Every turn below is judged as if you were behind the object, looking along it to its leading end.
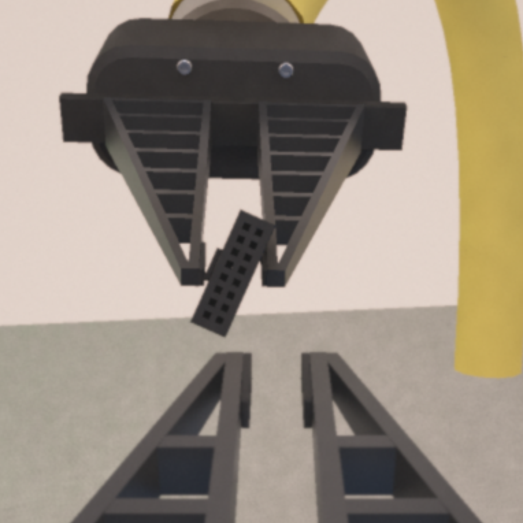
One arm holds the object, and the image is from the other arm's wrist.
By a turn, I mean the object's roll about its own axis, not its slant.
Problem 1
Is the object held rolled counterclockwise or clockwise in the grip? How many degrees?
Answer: Counterclockwise, 23°
